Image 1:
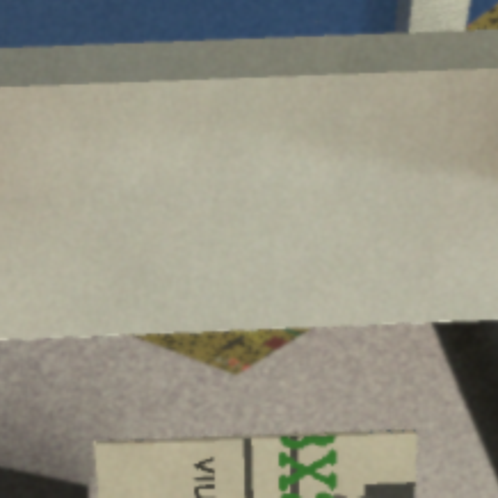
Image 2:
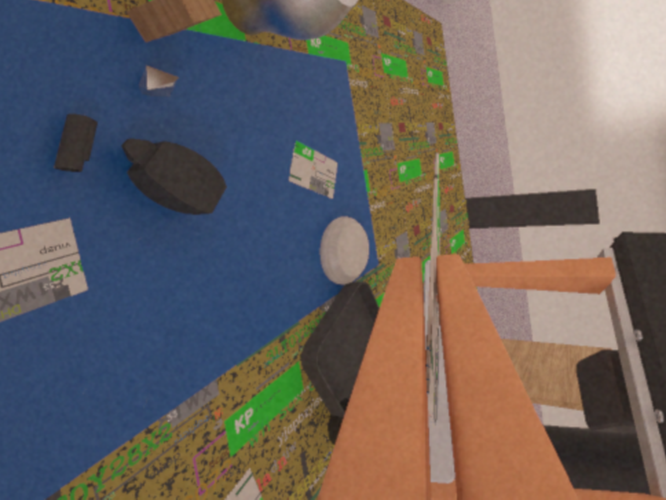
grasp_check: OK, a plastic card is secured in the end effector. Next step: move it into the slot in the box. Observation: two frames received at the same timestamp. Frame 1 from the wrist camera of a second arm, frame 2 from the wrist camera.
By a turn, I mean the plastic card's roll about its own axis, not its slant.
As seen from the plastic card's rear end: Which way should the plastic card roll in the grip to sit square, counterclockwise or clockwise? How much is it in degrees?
6° counterclockwise

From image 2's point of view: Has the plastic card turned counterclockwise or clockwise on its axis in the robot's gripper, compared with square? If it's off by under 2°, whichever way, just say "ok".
clockwise

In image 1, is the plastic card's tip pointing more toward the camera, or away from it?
toward
